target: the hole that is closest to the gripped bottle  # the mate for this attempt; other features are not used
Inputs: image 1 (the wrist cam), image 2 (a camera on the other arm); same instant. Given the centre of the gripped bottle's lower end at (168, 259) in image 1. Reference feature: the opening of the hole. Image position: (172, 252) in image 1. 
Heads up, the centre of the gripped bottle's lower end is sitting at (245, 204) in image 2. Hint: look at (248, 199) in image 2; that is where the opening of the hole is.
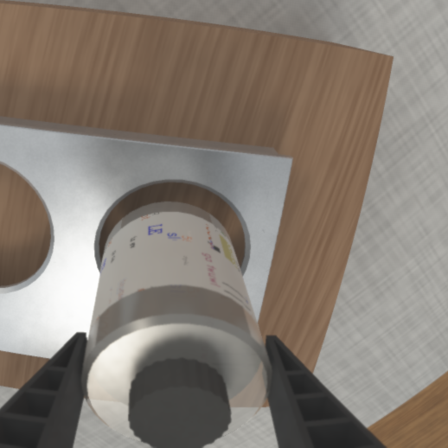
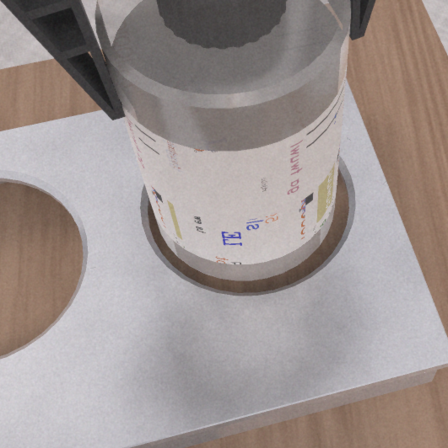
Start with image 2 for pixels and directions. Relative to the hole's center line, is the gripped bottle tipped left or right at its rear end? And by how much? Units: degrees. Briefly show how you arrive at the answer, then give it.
Leading end at (245, 204)
50 mm back along its center line: (234, 102)
If it were straight, that would be at (234, 102)
The difference has a component of 0.0 px right
At about 3.78 px/mm, that's 0.0 / 3.78 = 0.0 mm
Its rear end leans asin(0.0 / 50) = 0° that way
Answer: 0°
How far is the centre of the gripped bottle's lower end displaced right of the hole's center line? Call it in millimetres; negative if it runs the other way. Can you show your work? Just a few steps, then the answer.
Leading end at (245, 204), hole at (248, 199)
Gap along the axis ≈ 1.4 mm
Pushed straight in, it lands at (245, 206)
Its miss has a component of 3.1 px left
Scale that way ≈ 3.06 px/mm
Offset = 3.1 / 3.06 = 1.0 mm
Answer: -1.0
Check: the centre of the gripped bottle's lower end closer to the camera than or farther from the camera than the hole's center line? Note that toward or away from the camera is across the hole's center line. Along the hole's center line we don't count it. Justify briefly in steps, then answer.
Image 2: leading end at (245, 204), hole at (248, 199)
Image 1: leading end at (168, 259), hole at (172, 252)
Let g be the gap along the axis, d the offset away from image 2's camera, and s the offset to the right in image 2
s ≈ -1.0 mm
In image 2 it looks -1.5 mm out along the axis: 0.55 g + 0.84 d = -1.5
In image 1 it looks 2.7 mm out along the axis: 0.48 g - 0.83 d + 0.28 s = 2.7
Solving: g = 1.5 mm, d = -2.7 mm
Answer: closer
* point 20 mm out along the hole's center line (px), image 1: (174, 275)
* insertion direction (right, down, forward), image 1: [-0.10, -0.22, 0.97]
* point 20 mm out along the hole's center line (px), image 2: (244, 163)
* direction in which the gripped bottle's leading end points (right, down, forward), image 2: [-0.01, 0.42, 0.91]
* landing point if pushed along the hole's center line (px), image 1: (168, 257)
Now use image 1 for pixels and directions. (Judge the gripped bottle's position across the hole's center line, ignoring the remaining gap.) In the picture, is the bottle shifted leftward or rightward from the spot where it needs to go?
It's shifted leftward.
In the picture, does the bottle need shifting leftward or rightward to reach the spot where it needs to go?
It needs shifting rightward.
